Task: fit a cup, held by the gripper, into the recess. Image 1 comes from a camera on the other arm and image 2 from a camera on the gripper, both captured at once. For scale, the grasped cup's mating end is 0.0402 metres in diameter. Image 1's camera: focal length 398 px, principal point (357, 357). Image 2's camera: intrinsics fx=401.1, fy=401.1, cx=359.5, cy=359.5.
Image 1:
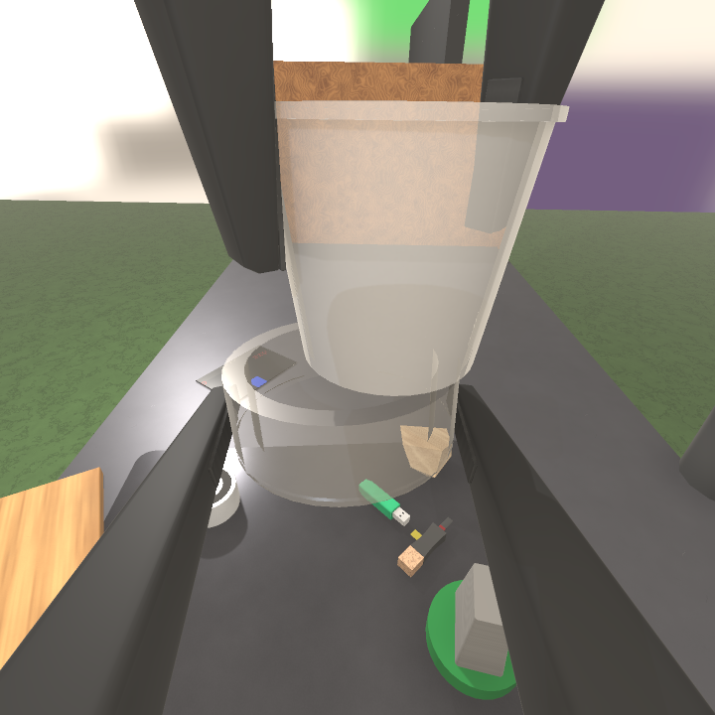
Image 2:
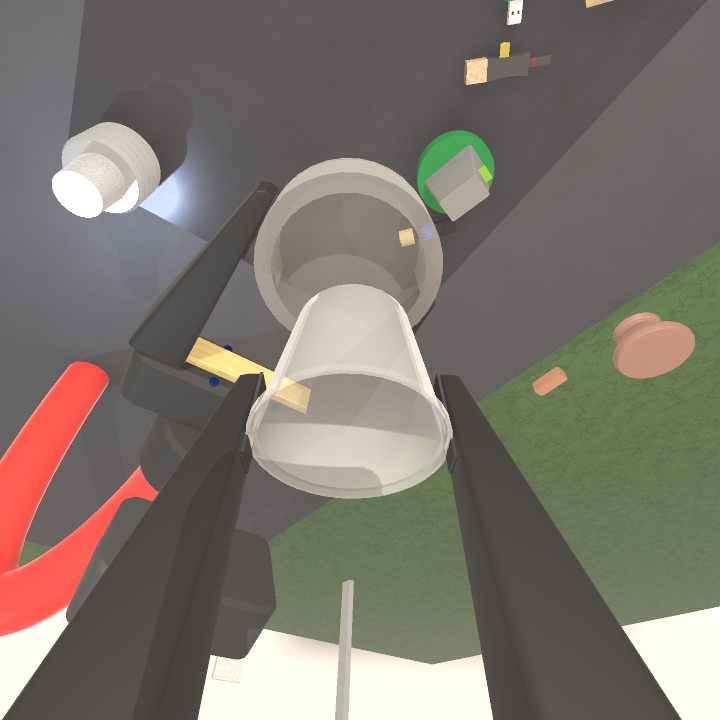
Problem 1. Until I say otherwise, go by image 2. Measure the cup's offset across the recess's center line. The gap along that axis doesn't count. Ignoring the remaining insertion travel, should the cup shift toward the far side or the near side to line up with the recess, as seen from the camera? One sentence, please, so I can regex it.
It should shift toward the near side.
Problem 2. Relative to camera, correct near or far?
Near
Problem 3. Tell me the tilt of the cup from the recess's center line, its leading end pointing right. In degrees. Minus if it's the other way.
1
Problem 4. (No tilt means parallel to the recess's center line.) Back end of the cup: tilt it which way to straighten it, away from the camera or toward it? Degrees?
Toward the camera, 5°
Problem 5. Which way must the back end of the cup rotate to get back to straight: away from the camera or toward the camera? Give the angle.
Toward the camera, 5°
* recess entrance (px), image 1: (341, 357)
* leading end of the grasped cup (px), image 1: (388, 346)
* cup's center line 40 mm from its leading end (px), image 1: (398, 161)
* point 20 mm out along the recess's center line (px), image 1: (338, 288)
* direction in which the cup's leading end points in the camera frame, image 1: [-0.01, 0.86, 0.52]
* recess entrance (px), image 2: (348, 273)
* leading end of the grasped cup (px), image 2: (353, 333)
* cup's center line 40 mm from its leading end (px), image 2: (350, 419)
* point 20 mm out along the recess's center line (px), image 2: (348, 300)
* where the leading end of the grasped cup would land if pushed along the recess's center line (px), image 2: (353, 319)
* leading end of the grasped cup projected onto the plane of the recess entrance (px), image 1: (387, 380)
